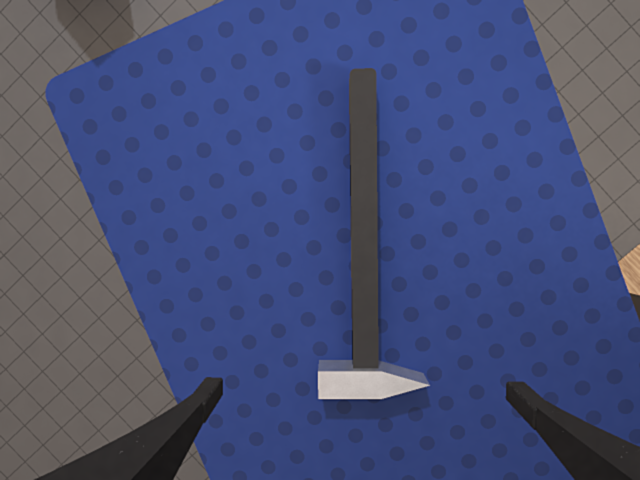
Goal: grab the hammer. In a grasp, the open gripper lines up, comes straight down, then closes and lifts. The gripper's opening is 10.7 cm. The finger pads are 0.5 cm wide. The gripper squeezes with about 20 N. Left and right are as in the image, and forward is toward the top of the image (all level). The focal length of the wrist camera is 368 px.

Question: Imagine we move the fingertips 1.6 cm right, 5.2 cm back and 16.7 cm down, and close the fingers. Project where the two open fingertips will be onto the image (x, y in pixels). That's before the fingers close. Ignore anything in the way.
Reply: [303, 354] and [430, 356]

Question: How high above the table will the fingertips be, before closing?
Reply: 1.1 cm

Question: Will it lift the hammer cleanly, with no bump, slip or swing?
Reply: Yes.
